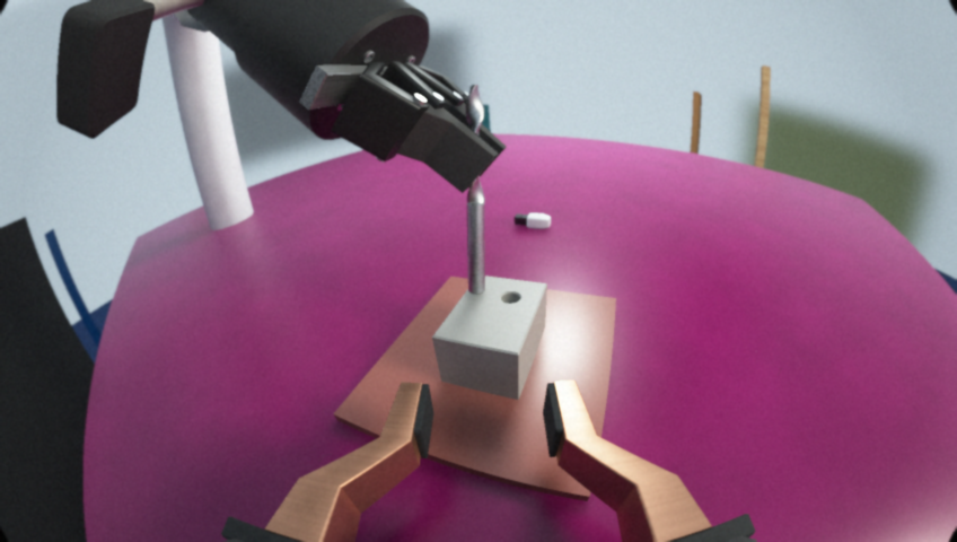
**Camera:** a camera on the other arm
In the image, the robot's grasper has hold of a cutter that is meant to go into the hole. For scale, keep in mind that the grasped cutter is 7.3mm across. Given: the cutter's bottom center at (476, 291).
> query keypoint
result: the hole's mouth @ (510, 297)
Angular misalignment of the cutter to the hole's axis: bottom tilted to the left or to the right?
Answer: Left
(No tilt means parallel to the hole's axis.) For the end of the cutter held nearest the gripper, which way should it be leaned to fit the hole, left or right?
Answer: left
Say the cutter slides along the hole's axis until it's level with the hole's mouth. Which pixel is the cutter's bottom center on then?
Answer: (476, 293)
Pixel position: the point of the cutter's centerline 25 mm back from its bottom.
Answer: (476, 234)
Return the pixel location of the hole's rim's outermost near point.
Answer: (511, 302)
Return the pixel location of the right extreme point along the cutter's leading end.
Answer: (483, 291)
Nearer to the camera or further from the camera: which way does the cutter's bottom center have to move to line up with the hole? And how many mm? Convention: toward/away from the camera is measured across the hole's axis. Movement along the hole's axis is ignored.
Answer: 4.6 mm nearer
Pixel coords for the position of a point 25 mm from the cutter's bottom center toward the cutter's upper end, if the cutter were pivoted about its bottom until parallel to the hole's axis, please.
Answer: (471, 238)
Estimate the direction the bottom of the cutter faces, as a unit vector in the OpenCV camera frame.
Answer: [0.01, 0.95, 0.31]
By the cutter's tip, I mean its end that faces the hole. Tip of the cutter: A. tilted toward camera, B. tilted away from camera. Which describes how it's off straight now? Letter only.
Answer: A
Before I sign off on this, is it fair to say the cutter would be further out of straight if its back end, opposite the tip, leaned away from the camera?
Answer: Yes
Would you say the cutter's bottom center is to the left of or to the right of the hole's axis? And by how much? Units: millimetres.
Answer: 14.2 mm left
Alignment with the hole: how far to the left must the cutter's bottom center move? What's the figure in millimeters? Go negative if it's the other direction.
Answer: -14.2
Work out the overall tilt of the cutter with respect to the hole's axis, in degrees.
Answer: 11
